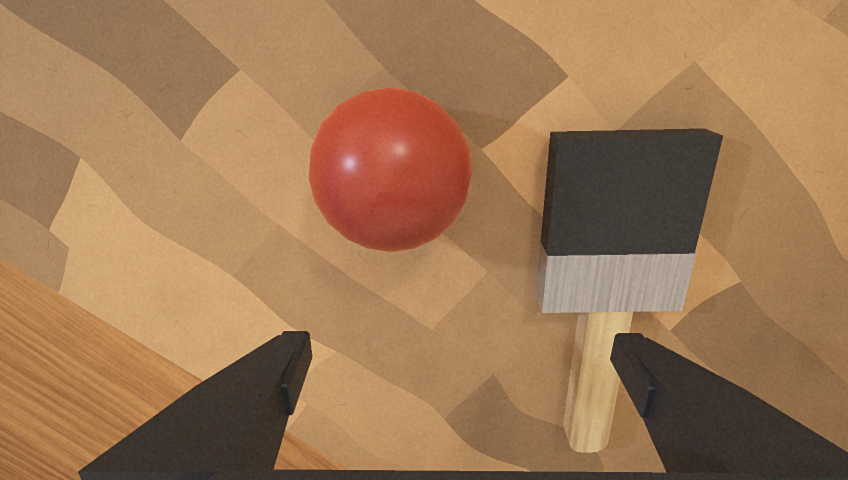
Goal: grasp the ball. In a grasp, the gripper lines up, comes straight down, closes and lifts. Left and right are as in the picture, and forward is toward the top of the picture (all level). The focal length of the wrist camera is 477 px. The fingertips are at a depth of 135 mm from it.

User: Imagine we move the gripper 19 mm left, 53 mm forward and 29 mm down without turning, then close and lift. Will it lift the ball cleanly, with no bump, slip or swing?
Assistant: No

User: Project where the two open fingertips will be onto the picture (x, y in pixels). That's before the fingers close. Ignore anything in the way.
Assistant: [252, 136] and [542, 137]

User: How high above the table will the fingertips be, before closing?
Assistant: 38 mm
